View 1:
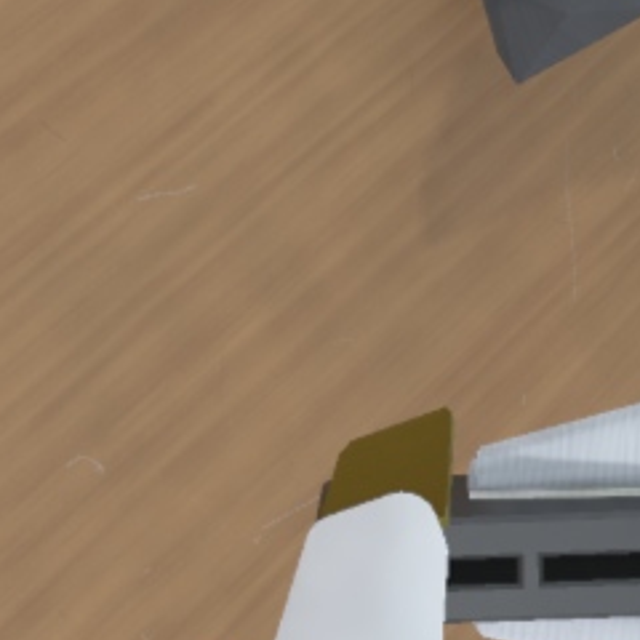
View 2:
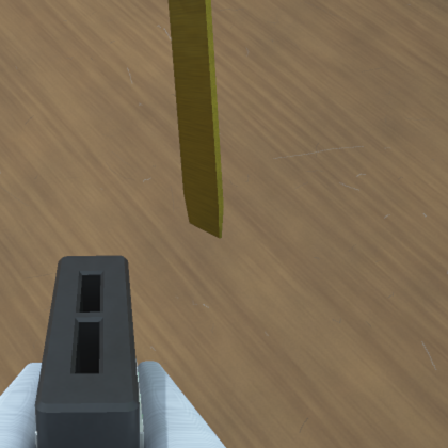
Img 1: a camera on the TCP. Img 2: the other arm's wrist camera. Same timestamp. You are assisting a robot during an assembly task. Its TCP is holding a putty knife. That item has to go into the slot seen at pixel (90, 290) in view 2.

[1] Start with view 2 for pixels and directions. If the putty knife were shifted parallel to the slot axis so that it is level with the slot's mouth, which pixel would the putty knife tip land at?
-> (203, 274)
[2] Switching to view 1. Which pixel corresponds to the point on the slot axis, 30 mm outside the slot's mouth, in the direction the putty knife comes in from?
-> (460, 616)
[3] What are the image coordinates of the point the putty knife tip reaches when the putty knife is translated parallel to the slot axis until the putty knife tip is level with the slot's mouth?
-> (398, 414)
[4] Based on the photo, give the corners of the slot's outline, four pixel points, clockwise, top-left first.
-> (386, 562), (518, 557), (519, 584), (387, 589)
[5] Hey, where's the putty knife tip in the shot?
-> (398, 425)
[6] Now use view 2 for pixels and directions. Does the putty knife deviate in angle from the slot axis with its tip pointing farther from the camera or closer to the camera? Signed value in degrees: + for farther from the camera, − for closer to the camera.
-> -3
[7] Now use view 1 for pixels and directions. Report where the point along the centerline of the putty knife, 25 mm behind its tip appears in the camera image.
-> (391, 464)
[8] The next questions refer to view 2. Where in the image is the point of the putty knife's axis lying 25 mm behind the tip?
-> (197, 131)
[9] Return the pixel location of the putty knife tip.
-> (204, 230)
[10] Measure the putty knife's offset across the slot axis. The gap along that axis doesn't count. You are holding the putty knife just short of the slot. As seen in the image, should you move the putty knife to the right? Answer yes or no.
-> No
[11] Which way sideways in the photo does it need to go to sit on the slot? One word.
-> left
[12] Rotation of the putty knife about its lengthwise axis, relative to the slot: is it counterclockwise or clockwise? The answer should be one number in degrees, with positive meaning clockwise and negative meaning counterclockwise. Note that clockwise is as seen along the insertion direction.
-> -19
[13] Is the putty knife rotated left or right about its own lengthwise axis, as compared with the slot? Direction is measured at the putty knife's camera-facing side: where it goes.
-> right
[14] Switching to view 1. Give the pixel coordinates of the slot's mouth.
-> (452, 573)
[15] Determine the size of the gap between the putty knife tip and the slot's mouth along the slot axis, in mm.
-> 12.2
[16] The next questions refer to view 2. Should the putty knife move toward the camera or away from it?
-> toward
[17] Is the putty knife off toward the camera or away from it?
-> away
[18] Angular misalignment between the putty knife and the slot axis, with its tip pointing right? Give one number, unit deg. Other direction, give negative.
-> 6
